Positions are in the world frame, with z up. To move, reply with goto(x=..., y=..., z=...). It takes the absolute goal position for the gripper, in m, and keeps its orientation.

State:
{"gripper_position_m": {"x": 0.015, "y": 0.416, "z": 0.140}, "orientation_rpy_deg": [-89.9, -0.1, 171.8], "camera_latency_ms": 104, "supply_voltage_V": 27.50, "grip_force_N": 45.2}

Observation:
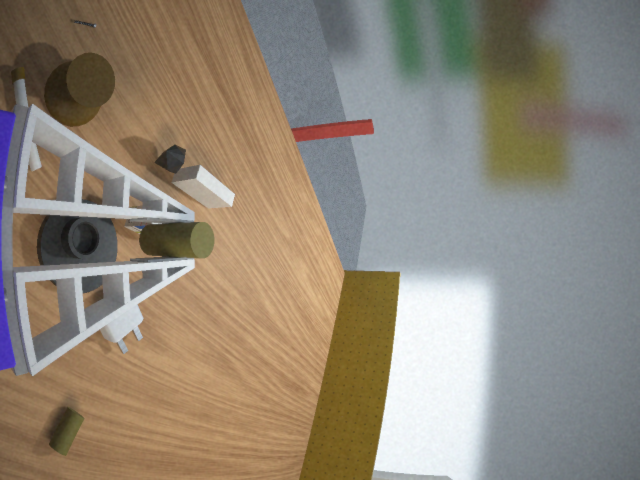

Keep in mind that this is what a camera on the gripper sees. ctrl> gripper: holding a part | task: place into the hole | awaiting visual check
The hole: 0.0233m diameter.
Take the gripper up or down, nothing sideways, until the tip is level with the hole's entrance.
goto(x=0.015, y=0.416, z=0.051)
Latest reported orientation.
[-89.9, -0.1, 171.8]
